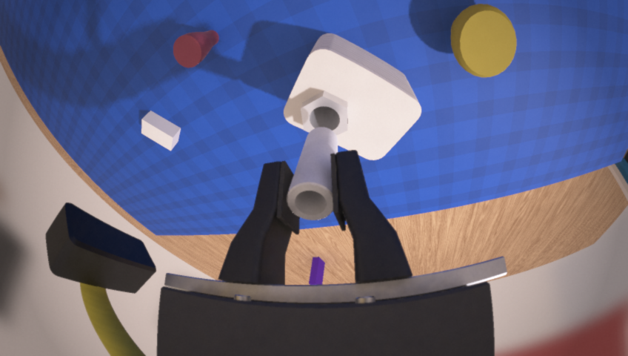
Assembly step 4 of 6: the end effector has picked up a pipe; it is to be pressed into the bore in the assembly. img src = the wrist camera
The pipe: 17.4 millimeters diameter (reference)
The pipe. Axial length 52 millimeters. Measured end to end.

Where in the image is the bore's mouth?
(324, 119)
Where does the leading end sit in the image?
(322, 141)
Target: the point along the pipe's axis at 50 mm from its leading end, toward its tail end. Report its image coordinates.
(311, 199)
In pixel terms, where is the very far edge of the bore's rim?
(322, 131)
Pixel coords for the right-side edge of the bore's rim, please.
(339, 122)
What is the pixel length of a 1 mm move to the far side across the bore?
1.4
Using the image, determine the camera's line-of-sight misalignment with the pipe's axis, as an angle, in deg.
25°
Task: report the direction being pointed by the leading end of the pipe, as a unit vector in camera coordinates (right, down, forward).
[0.11, -0.55, 0.83]
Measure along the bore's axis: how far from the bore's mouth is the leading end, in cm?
1.75 cm
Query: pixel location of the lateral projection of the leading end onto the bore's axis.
(321, 137)
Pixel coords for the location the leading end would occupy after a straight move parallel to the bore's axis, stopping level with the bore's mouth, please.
(325, 124)
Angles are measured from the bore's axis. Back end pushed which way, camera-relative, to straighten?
Away from the camera.
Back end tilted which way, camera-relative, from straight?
Toward the camera.
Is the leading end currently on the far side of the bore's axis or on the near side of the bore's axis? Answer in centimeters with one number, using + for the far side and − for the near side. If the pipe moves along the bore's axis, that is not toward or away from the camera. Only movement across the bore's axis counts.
+0.32
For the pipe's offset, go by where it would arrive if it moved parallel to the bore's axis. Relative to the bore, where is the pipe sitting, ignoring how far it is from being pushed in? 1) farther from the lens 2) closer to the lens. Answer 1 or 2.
1
